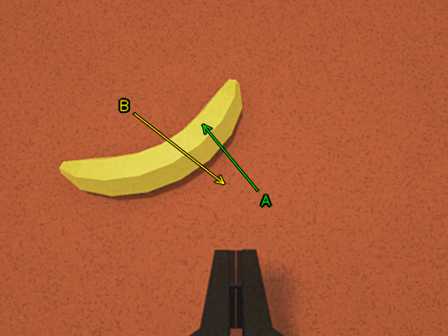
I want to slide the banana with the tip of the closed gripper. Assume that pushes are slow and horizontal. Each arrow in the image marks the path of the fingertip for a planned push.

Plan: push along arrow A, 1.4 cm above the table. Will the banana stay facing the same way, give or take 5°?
No
